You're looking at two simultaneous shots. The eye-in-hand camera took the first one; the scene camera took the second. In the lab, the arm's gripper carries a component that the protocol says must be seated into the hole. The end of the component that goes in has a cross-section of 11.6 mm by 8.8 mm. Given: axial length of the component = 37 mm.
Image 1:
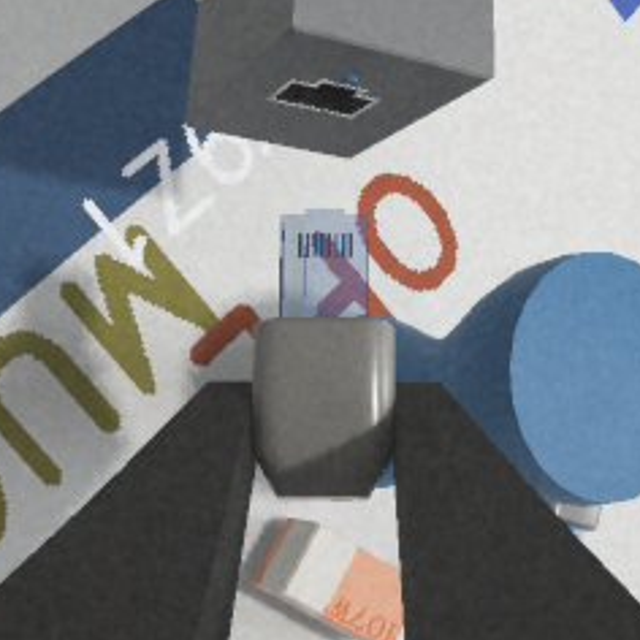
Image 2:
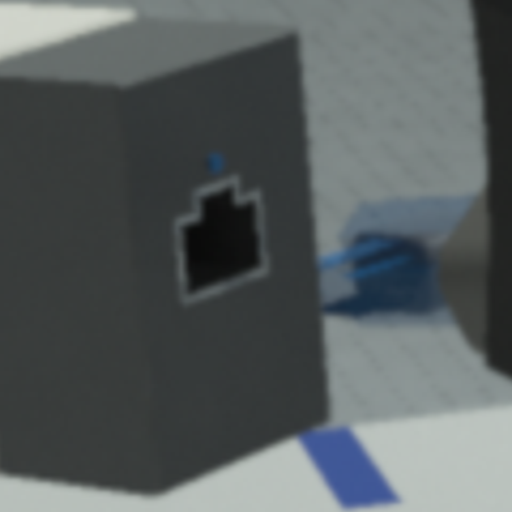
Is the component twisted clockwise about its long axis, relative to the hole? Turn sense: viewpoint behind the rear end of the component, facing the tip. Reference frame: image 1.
No

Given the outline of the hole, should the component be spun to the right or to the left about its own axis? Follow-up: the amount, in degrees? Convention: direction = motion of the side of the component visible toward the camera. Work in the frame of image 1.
Right, 27°

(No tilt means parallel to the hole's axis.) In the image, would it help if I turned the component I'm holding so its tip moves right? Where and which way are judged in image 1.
Yes

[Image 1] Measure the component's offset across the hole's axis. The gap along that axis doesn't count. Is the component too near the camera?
No

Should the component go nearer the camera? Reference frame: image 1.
Yes

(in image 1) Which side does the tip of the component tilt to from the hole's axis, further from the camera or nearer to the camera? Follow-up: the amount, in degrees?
Further, 5°
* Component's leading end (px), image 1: [325, 221]
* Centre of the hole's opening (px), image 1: [322, 99]
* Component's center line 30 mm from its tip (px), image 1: [323, 441]
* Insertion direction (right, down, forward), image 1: [0.05, -0.97, 0.25]
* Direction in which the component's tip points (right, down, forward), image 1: [0.00, -0.94, 0.34]
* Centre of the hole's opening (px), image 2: [221, 247]
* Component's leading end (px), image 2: [370, 262]
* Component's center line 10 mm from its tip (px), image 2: [451, 260]
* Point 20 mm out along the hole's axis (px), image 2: [381, 262]
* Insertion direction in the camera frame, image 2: [-0.79, -0.14, 0.60]
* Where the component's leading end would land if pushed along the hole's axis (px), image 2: [232, 249]
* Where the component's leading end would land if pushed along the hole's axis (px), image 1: [331, 103]
